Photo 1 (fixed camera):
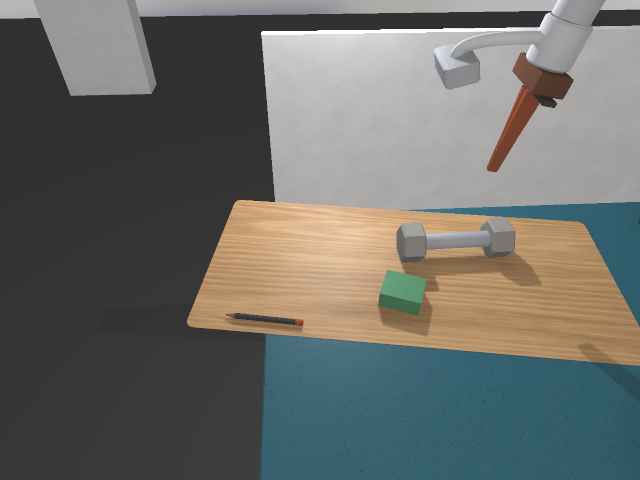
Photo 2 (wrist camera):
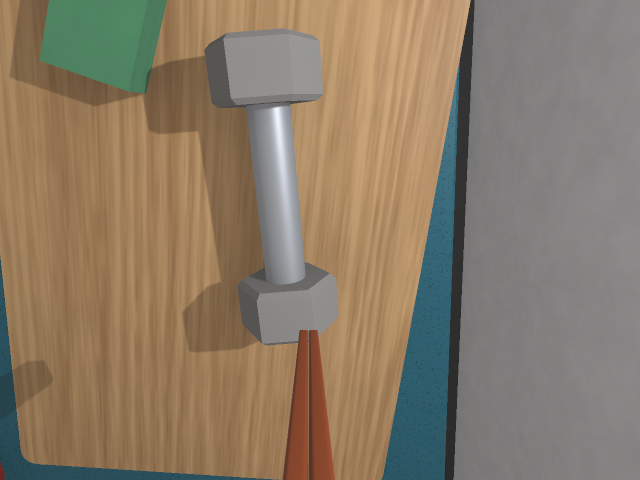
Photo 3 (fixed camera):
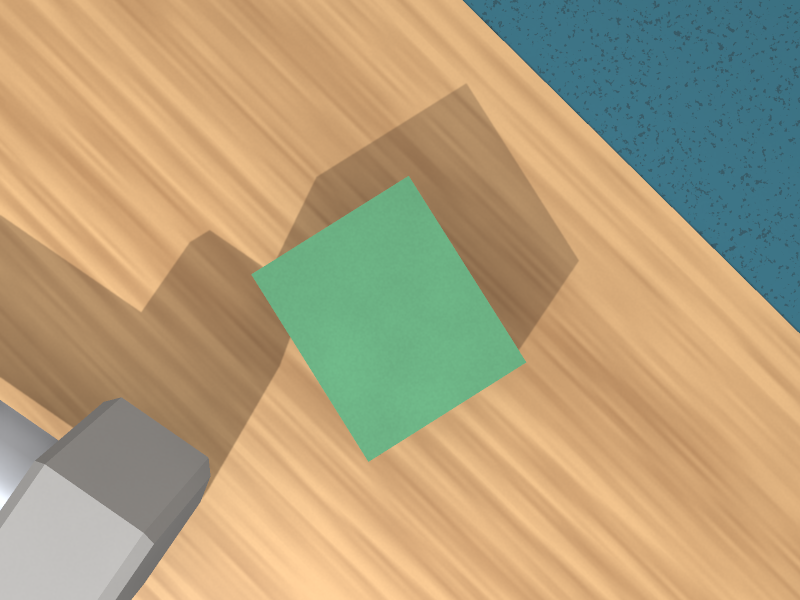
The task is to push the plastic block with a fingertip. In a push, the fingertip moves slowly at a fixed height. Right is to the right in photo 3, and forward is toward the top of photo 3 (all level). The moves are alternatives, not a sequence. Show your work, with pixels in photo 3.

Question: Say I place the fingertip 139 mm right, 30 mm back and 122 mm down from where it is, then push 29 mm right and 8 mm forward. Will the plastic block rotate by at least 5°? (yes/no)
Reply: Center of mass: (389, 318)
Path: (298, 468) to (410, 437)
Looking along the push, its line passes 31 mm right of the center of mass.
Pushing on the right turns it counterclockwise.
Answer: yes

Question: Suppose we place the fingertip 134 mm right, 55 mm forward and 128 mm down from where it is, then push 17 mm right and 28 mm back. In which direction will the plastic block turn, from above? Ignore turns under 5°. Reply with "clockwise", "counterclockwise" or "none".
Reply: Center of mass: (389, 318)
Path: (282, 145) to (347, 248)
The line of the push goes through the center of mass.
That leaves almost no lever to turn it.
Answer: none

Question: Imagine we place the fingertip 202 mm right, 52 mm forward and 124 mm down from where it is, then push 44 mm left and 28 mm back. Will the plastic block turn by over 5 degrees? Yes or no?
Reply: Center of mass: (389, 318)
Path: (537, 155) to (371, 260)
Looking along the push, its line passes 15 mm right of the center of mass.
Pushing on the right turns it counterclockwise.
Answer: Yes

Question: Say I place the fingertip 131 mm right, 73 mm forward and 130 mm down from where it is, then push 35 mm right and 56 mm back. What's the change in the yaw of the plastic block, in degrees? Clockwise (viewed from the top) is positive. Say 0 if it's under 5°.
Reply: Center of mass: (389, 318)
Path: (274, 80) to (404, 286)
Looking along the push, its line passes 8 mm left of the center of mass.
Pushing on the left turns it clockwise.
Answer: 17

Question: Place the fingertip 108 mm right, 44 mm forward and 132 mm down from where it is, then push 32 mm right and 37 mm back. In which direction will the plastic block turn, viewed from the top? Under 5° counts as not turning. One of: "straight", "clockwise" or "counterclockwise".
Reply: Center of mass: (389, 318)
Path: (188, 188) to (306, 324)
Looking along the push, its line passes 18 mm right of the center of mass.
Pushing on the right turns it counterclockwise.
Answer: counterclockwise

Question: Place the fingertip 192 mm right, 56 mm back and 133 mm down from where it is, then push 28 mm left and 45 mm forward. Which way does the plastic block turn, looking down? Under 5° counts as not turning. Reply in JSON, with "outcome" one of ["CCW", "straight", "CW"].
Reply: Center of mass: (389, 318)
Path: (498, 555) to (393, 388)
Looking along the push, its line passes 9 mm left of the center of mass.
Pushing on the left turns it clockwise.
Answer: {"outcome": "CW"}
